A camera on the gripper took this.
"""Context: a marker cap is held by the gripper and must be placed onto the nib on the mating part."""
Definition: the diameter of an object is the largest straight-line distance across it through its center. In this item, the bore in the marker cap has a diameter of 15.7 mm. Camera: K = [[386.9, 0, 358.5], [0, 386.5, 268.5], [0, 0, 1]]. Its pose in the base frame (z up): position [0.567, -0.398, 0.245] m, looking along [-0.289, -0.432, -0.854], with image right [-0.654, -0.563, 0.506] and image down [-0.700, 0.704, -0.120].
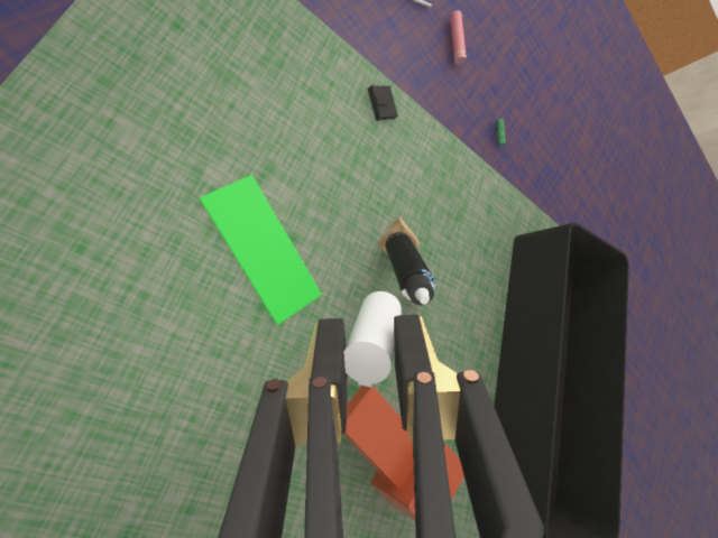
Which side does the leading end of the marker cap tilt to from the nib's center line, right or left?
Right

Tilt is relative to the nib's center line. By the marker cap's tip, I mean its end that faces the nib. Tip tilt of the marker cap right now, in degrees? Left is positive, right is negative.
-12.6°

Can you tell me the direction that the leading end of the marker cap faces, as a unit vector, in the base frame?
[-0.13, -0.75, -0.64]

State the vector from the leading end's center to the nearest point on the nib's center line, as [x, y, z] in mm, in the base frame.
[-12.5, -14.1, 11.4]

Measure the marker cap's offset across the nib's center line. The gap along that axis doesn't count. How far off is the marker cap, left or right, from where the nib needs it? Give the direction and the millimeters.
21 mm left

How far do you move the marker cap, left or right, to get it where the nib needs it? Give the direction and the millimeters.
21 mm right

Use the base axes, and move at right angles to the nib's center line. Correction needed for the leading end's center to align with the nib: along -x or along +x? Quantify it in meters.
-x, 0.012 m

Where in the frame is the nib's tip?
(424, 300)

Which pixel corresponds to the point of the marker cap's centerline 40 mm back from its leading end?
(368, 355)

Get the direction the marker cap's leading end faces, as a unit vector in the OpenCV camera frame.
[0.18, -0.36, 0.91]

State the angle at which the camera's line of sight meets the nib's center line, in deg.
27.7°

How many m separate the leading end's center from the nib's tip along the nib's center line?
0.004 m

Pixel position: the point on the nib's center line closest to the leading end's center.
(426, 303)

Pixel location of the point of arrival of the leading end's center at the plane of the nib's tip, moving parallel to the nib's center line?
(380, 305)

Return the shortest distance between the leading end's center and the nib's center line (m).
0.022 m
